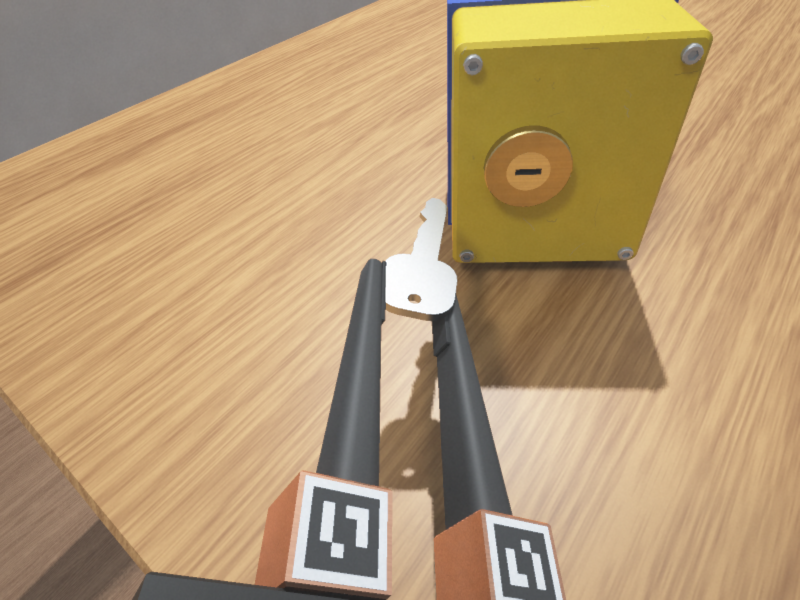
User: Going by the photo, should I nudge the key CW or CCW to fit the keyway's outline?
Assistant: Nudge it 11° CCW.

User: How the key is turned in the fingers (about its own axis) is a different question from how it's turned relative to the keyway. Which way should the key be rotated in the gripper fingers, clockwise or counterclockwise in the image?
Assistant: Clockwise

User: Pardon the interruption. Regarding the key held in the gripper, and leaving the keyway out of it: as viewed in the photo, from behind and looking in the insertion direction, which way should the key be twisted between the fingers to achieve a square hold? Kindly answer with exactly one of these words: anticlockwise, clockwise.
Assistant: clockwise

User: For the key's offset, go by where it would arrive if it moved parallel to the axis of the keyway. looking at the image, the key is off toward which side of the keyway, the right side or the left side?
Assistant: the left side

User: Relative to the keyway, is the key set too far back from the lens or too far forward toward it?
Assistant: Too far back from the lens, 2.9 mm.

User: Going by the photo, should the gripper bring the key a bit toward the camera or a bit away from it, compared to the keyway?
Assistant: A bit toward the camera, 2.9 mm.

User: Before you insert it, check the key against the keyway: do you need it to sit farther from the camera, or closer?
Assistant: Closer

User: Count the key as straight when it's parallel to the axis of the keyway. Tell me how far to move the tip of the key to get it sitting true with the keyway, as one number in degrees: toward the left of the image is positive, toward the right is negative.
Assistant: 7°

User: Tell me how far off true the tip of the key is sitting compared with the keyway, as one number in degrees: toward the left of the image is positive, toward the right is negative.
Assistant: -7°
